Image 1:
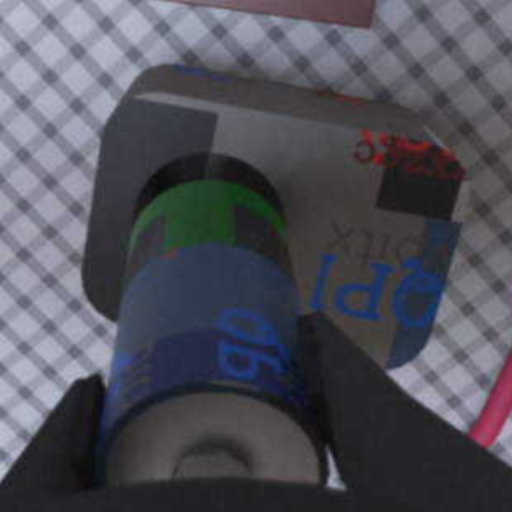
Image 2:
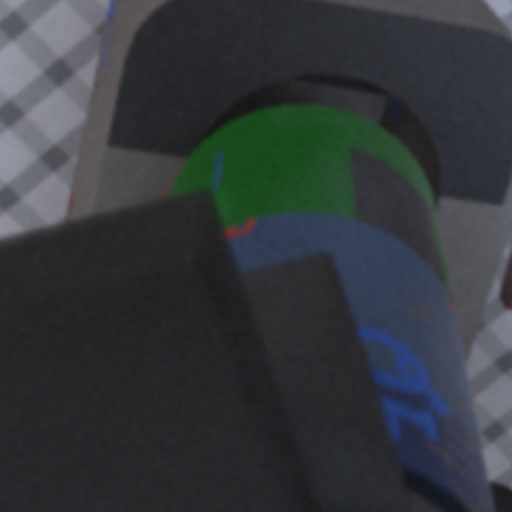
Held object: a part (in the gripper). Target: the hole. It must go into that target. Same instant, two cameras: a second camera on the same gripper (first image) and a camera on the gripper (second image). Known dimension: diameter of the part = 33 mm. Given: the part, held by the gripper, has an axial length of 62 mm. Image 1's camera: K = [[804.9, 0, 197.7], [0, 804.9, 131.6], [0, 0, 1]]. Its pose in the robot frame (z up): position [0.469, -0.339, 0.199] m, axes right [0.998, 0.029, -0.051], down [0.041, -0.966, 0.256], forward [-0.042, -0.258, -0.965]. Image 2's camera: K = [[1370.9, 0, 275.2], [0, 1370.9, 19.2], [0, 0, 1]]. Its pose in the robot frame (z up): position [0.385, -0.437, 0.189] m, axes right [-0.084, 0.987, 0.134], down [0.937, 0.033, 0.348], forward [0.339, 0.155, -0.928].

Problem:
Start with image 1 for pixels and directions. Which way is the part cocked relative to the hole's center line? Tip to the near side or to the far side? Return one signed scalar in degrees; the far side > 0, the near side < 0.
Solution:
-8
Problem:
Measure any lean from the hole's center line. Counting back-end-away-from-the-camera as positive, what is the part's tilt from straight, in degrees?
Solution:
8 degrees
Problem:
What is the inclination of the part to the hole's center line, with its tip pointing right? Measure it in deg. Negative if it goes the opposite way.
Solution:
-3
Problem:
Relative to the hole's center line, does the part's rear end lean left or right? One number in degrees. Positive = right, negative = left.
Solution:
+3
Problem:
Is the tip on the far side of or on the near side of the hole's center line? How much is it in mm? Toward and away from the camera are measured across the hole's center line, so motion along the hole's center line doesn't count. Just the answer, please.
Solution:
Far side, 3 mm
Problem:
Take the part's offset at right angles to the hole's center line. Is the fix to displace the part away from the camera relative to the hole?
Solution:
No
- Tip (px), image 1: (209, 249)
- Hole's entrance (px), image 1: (208, 226)
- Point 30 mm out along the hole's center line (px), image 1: (201, 287)
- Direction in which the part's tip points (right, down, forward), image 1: [0.01, -0.39, 0.92]
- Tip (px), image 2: (301, 223)
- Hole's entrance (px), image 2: (313, 194)
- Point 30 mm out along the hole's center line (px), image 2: (357, 325)
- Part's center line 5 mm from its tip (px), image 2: (301, 245)
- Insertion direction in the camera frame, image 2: [-0.13, -0.35, 0.93]
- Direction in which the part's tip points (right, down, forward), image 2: [0.01, -0.39, 0.92]
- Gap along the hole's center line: 7 mm
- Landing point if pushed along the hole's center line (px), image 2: (293, 198)
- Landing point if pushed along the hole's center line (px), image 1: (210, 237)
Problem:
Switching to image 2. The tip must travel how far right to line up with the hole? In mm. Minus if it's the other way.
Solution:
+3
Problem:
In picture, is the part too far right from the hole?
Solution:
No
